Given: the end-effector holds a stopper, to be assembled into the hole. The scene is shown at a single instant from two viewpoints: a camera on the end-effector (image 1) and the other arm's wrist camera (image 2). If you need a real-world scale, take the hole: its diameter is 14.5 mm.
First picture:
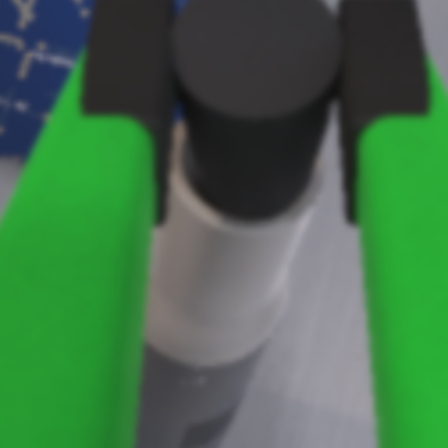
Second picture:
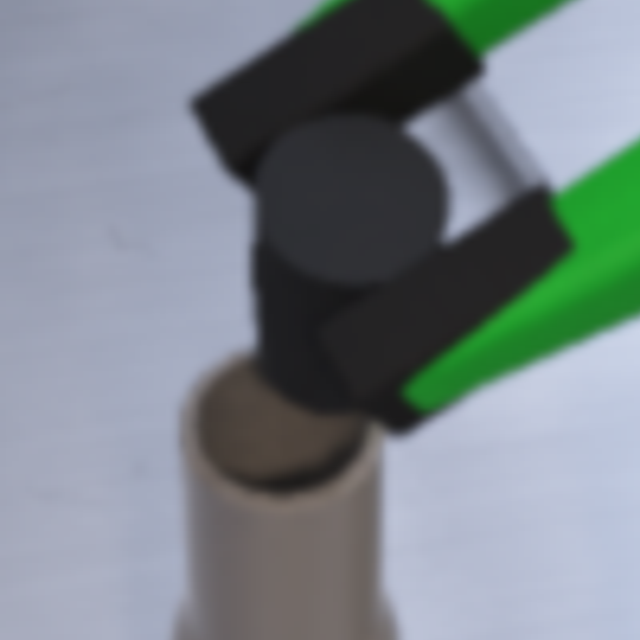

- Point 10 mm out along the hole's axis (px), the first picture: (262, 115)
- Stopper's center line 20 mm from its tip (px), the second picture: (348, 224)

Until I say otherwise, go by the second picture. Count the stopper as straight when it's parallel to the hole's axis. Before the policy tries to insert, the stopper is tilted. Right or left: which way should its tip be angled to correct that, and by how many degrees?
Right, 4 degrees

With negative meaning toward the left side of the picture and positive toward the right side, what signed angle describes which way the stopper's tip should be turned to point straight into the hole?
+4°
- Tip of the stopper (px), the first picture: (256, 165)
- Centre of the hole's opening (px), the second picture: (282, 422)
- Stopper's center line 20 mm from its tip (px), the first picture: (256, 65)
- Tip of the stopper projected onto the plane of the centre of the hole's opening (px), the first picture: (246, 195)
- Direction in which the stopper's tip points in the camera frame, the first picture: [-0.05, 0.52, 0.86]
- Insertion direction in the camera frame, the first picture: [-0.20, 0.51, 0.83]
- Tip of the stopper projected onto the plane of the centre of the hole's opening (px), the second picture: (329, 404)

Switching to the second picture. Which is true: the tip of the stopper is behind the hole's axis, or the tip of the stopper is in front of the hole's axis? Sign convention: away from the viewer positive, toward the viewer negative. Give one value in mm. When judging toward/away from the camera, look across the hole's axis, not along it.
+2
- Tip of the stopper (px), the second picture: (329, 352)
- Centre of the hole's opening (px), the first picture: (247, 159)

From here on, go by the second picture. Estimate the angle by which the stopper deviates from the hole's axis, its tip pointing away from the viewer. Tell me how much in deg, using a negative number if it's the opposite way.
+8

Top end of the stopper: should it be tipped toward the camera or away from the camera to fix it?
away
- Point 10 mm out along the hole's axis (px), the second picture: (281, 348)

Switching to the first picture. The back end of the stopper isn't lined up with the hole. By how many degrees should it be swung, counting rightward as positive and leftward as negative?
+8°

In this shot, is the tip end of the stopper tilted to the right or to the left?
It's tilted to the right.
